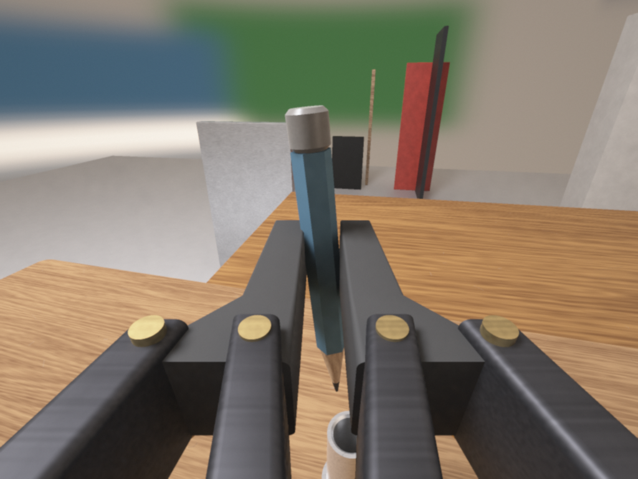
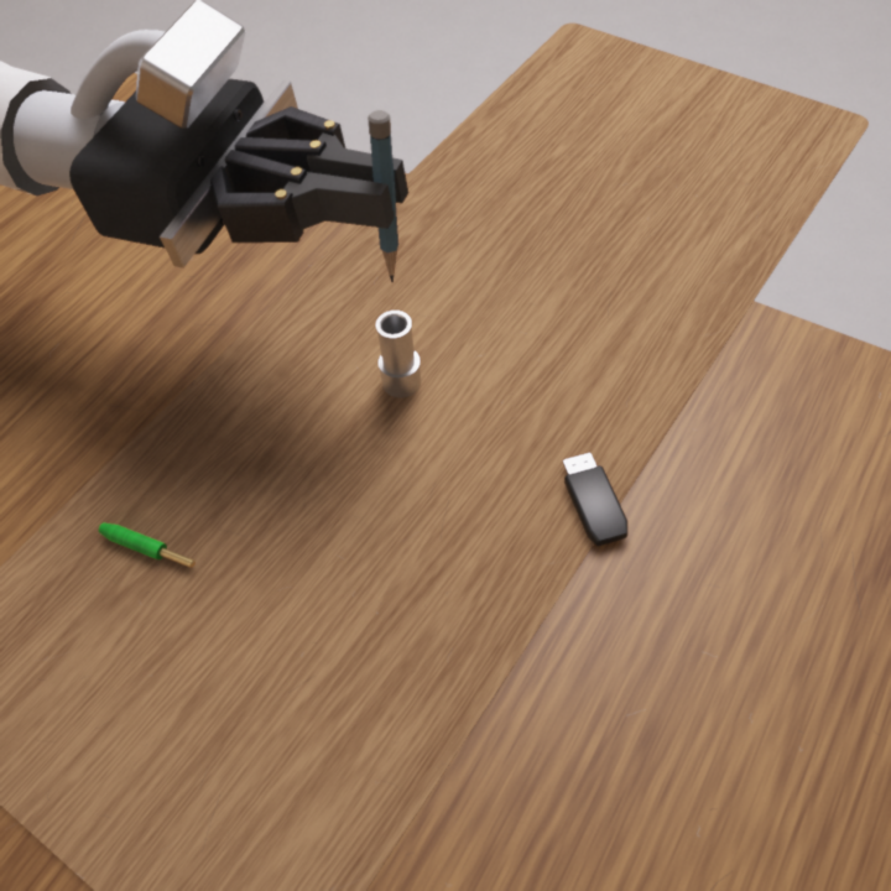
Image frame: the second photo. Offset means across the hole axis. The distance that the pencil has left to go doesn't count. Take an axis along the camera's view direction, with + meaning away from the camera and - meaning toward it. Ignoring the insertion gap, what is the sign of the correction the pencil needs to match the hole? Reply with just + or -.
-
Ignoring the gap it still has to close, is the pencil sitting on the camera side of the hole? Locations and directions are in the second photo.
No
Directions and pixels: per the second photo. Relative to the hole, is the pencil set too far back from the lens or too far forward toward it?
Too far back from the lens, 5.3 mm.
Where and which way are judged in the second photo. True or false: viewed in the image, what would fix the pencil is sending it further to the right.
False
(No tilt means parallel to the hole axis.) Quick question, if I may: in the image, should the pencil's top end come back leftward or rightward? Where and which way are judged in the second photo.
It should come back 2° leftward.
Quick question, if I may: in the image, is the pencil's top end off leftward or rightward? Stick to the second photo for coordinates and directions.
It is off 2° rightward.
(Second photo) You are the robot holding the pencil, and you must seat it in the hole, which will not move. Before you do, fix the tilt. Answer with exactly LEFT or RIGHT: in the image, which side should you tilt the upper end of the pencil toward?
LEFT
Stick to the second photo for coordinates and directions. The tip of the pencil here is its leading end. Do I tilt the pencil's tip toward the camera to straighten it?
No.
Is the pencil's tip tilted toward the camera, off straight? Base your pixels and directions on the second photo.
Yes.
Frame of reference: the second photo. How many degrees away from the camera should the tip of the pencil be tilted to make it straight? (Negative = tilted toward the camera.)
5°
